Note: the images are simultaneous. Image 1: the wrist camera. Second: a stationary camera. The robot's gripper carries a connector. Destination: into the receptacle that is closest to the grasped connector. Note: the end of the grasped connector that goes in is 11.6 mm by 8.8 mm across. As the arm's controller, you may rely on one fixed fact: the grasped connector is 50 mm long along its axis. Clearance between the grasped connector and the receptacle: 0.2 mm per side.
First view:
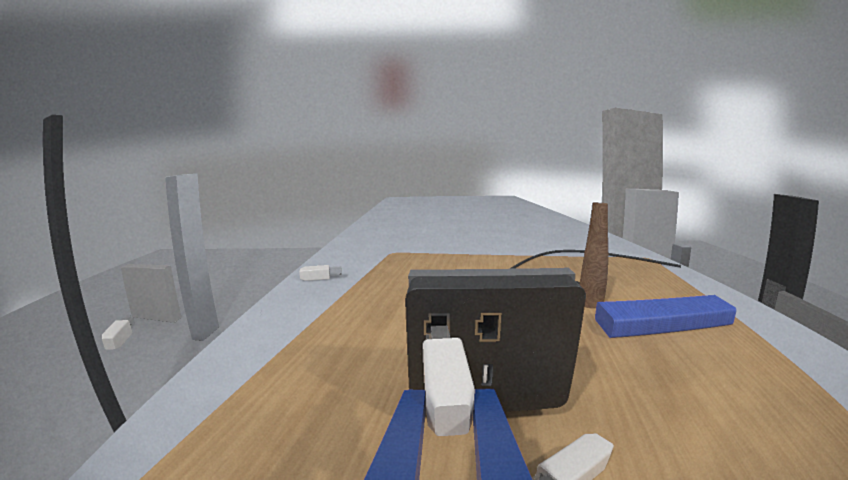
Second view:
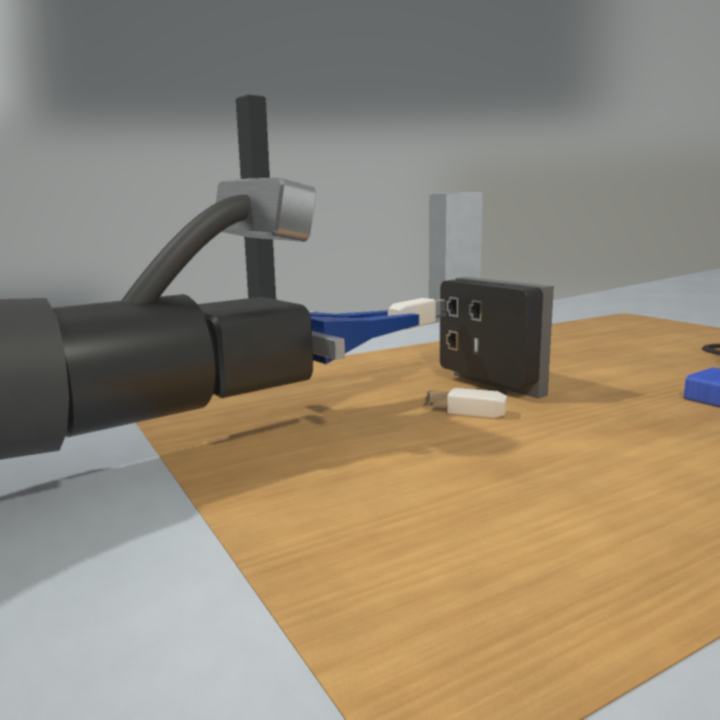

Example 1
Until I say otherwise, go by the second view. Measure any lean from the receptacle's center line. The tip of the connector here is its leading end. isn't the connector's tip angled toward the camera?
no
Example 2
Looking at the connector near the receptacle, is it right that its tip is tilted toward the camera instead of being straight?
No
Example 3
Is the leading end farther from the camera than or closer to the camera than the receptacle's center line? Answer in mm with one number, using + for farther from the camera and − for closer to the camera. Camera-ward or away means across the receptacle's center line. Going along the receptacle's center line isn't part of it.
-0.7
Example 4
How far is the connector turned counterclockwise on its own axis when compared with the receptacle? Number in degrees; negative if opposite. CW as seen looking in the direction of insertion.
0.6
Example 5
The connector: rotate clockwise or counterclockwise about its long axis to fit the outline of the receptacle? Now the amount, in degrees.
Clockwise, 0.6°
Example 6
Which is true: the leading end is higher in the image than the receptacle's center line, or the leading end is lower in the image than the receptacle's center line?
Higher
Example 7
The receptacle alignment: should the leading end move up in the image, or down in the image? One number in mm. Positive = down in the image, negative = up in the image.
0.8
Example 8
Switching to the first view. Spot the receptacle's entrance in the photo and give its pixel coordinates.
(439, 327)
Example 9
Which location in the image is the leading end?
(439, 338)
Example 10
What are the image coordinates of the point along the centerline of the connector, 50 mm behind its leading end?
(452, 420)
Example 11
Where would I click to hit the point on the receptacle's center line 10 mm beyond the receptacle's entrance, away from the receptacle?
(438, 338)
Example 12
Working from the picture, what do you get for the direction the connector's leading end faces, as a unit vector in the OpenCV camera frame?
[-0.03, -0.22, 0.97]
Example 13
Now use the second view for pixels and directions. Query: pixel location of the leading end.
(442, 307)
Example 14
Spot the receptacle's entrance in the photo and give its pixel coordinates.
(453, 306)
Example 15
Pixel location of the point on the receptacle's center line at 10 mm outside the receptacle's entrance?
(443, 308)
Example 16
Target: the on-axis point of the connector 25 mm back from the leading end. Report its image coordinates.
(418, 312)
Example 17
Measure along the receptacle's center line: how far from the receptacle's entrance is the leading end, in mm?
11.8 mm
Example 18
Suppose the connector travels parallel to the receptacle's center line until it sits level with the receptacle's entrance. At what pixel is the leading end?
(454, 305)
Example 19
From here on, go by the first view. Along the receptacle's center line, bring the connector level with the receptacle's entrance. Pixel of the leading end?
(440, 325)
